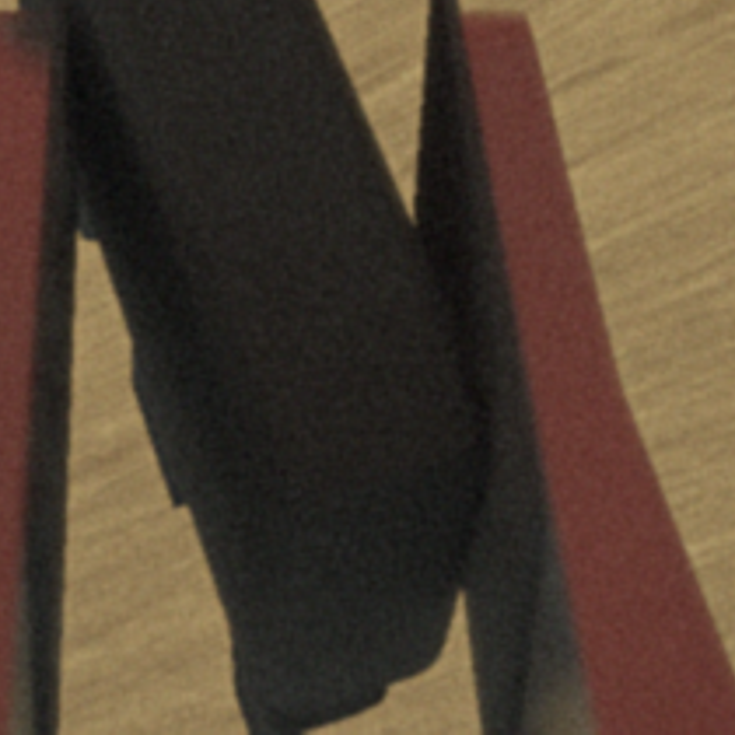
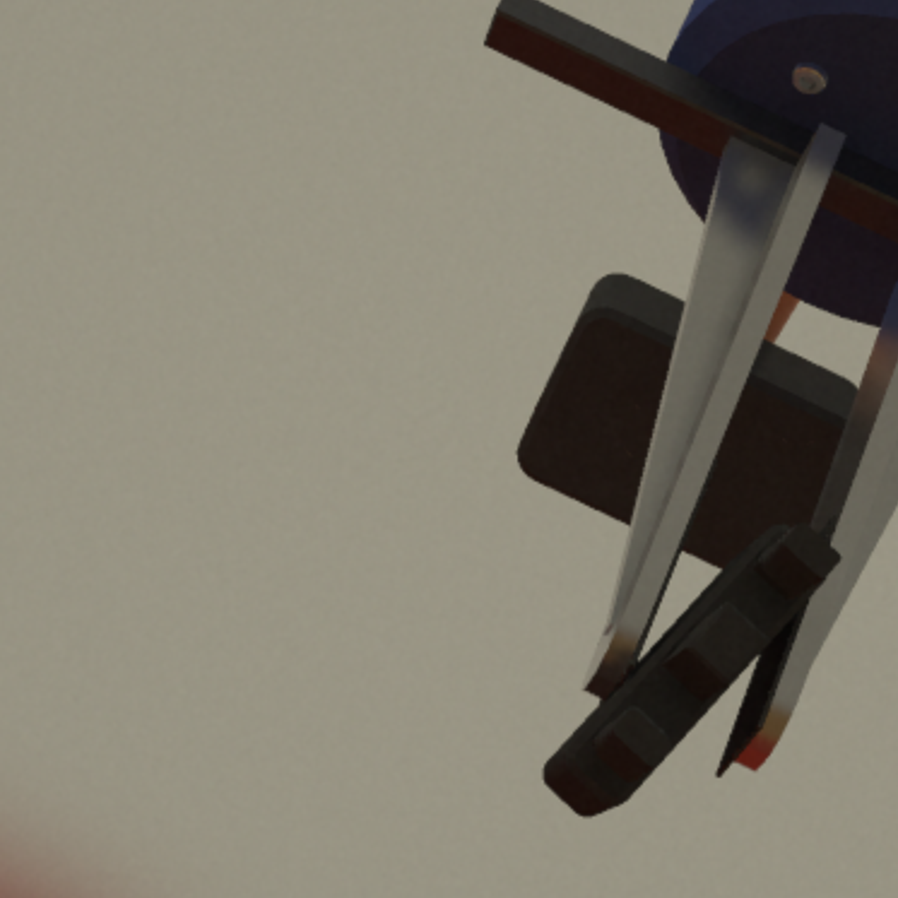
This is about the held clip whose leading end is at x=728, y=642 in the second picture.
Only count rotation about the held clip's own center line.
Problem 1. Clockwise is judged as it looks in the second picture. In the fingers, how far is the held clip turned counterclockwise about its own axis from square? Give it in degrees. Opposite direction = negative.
-18
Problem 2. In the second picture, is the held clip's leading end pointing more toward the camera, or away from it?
Toward
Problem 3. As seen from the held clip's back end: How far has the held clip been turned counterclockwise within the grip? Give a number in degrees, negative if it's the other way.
18
